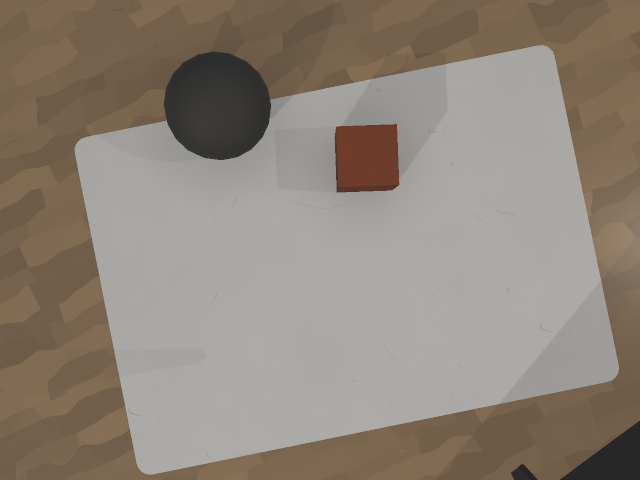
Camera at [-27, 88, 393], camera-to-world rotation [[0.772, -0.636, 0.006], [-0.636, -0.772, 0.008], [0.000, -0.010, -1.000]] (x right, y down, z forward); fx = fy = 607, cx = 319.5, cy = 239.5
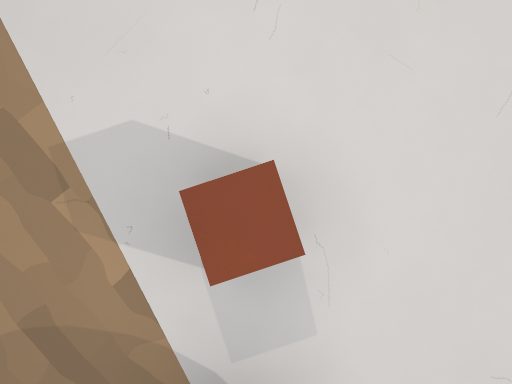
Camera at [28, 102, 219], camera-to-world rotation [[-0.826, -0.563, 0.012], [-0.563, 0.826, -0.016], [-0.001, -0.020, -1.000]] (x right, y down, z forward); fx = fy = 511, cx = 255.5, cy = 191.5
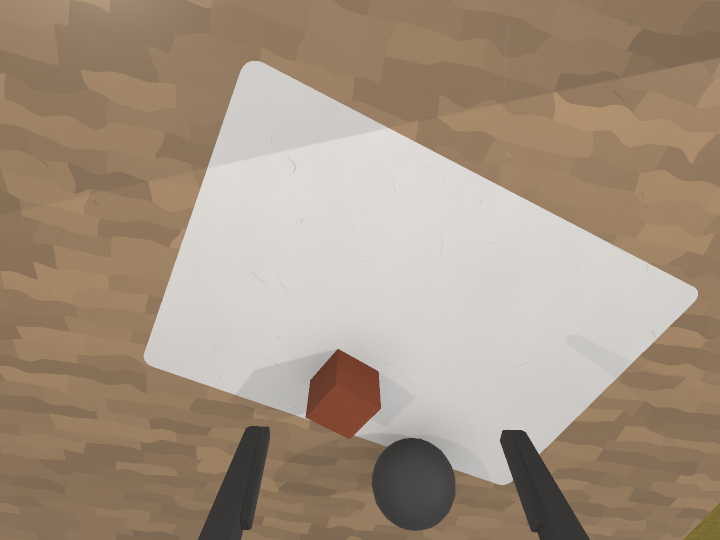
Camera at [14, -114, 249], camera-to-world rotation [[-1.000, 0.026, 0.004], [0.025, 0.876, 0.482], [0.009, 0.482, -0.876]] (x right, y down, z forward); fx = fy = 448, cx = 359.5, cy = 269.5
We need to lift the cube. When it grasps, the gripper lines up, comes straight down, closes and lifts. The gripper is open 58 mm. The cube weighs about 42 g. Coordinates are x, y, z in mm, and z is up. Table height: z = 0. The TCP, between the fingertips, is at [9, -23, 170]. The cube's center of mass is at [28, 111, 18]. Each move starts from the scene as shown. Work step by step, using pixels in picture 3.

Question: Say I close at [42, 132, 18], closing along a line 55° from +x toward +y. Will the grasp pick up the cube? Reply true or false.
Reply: Open fingertips: [305, 438] and [348, 389]
Their height above the table: 18 mm
Way in: a finger hits the cube at [347, 406].
Answer: false

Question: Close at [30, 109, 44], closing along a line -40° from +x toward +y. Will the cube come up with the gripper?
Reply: Open fingertips: [303, 399] and [374, 439]
Their height above the table: 44 mm
Way in: clear.
Between the pads: nothing. They close 8 mm short of it.
Answer: No.

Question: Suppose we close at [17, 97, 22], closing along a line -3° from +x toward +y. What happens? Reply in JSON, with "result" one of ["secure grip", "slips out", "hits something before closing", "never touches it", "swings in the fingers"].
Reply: Open fingertips: [316, 380] and [403, 382]
Their height above the table: 22 mm
Way in: clear.
The fingers overlap it by 14 mm from their tips.
They meet a corner or a slope.
That's too steep for friction to hold.
Answer: {"result": "slips out"}
